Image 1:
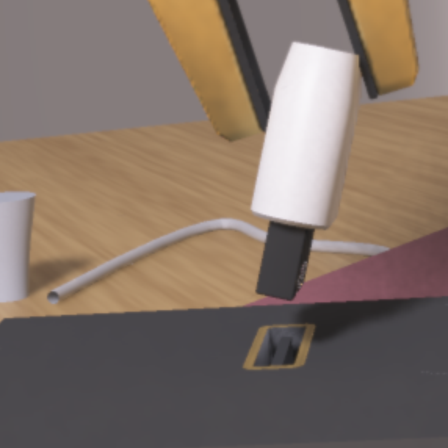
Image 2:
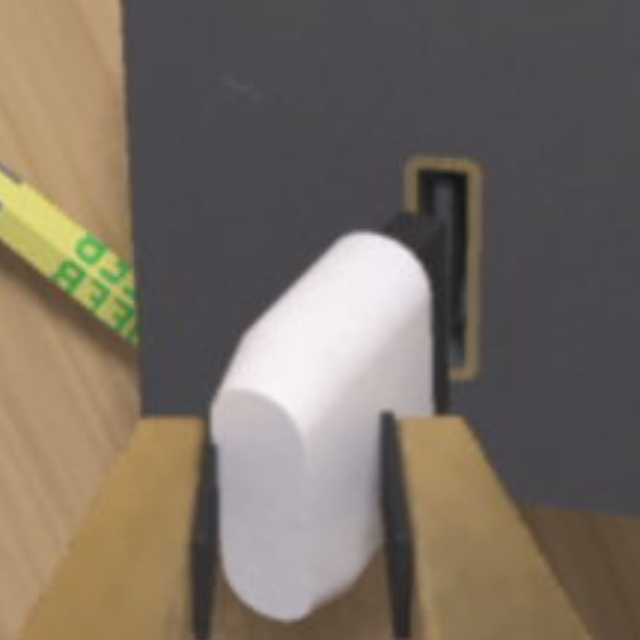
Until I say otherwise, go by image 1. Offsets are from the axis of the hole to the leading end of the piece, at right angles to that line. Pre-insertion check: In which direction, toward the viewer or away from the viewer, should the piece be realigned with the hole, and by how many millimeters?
Toward the viewer, 0.9 mm
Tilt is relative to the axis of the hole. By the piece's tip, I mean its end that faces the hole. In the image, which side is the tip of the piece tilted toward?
Left
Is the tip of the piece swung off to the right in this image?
No.
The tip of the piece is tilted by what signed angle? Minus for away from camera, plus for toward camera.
+4.3°
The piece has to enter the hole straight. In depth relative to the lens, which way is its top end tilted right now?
Away from the lens
